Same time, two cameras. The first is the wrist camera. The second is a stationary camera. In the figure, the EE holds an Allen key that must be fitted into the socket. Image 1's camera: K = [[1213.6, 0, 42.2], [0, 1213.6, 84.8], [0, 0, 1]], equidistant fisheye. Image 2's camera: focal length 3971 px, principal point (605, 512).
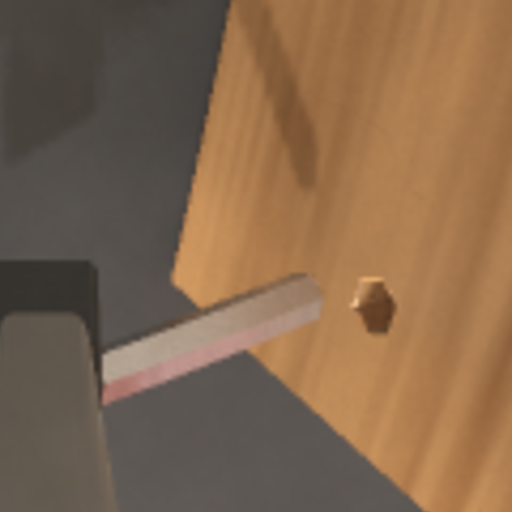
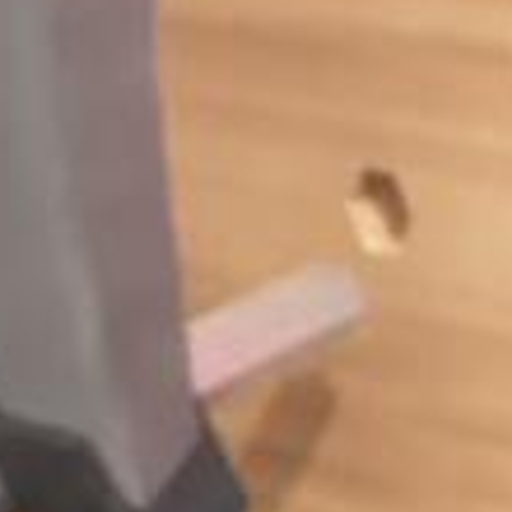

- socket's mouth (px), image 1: (374, 307)
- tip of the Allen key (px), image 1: (310, 294)
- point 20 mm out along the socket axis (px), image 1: (218, 341)
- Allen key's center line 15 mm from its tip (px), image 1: (186, 342)
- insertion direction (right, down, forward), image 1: [0.87, -0.05, 0.49]
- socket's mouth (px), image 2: (379, 209)
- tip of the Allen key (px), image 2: (336, 299)
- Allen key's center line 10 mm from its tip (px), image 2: (241, 346)
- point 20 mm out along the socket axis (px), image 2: (139, 288)
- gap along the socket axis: 5 mm
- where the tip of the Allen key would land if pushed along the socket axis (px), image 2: (390, 281)
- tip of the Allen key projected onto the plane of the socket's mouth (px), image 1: (343, 287)
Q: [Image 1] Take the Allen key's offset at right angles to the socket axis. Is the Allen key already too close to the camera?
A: No
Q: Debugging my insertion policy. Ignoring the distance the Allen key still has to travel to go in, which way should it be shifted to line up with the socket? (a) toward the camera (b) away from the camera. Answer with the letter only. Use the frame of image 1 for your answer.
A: a
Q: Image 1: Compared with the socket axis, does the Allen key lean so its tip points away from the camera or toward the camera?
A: toward
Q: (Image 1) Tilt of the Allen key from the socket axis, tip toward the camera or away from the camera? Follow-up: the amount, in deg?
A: 8° toward
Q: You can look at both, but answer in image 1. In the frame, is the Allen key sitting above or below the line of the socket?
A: Above
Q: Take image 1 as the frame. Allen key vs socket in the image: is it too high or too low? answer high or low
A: high
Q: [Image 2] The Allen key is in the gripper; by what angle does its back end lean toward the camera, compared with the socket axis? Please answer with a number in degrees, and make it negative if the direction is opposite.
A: 11
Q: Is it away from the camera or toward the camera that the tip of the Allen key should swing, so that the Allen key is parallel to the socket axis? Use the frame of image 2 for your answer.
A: toward
